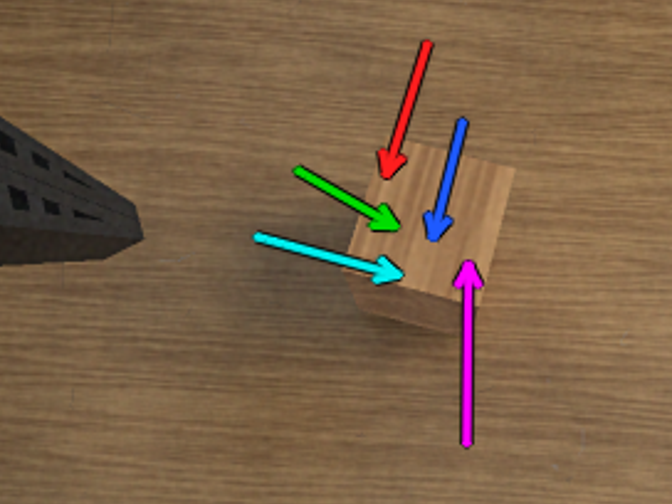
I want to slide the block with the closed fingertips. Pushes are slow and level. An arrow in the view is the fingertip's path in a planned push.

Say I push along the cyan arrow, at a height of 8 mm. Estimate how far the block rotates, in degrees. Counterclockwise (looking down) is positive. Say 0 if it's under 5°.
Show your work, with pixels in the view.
The push goes from [257, 237] to [397, 274].
In the view, it goes mostly right.
The center of mass is at [429, 245]. Projected to the push's height, it's at [429, 262].
The push's line passes below the center of mass.
Pushing right, below the center of mass, turns it counterclockwise.
Answer: 16
